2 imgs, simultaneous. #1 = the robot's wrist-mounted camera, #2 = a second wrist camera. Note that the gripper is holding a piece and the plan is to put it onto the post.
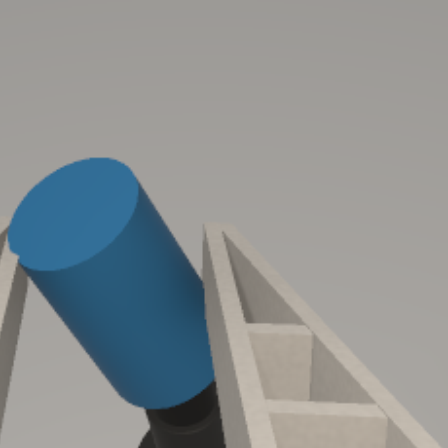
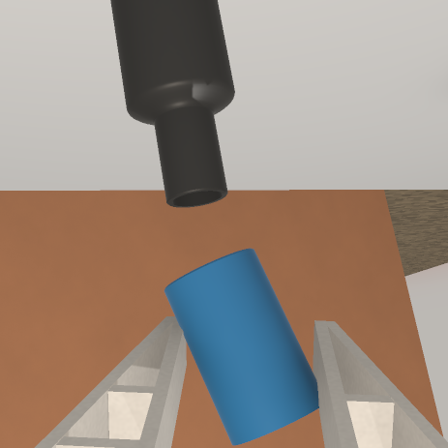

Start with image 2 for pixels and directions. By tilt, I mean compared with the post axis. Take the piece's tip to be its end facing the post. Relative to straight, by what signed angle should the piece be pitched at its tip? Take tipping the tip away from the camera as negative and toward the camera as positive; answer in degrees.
-3°

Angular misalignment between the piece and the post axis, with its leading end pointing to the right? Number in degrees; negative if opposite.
-15

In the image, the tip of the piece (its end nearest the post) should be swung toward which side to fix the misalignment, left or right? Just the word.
right

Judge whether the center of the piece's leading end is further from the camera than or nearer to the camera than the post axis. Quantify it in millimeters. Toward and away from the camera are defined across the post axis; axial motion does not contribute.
nearer, 1.5 mm

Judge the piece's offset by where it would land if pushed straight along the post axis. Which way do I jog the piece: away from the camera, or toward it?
away
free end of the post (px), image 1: (182, 396)
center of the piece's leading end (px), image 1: (168, 351)
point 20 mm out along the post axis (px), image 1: (159, 308)
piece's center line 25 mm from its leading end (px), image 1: (81, 225)
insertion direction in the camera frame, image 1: [0.24, 0.76, 0.61]
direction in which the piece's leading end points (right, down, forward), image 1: [0.48, 0.73, 0.49]
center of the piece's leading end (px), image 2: (208, 269)
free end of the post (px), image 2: (197, 198)
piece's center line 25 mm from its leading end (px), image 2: (272, 408)
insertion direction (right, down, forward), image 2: [-0.16, -0.95, 0.28]
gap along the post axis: 13.0 mm
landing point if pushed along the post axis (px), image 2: (196, 196)
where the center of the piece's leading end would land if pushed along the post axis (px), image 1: (183, 406)
